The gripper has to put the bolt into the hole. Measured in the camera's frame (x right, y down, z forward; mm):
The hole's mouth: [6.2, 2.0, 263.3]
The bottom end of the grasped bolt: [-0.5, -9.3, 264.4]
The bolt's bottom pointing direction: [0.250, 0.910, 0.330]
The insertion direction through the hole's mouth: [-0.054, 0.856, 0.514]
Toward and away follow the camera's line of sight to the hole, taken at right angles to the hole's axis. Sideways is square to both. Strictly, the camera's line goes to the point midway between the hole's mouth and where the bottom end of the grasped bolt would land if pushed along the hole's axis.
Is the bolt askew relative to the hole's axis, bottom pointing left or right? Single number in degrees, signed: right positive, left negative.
18
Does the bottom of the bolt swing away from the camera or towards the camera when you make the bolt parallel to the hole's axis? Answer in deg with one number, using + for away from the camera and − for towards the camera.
10
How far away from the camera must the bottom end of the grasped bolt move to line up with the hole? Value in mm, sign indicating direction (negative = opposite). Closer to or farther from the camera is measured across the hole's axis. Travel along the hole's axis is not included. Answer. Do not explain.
-6
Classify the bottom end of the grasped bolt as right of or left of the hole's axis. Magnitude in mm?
Left, 7 mm
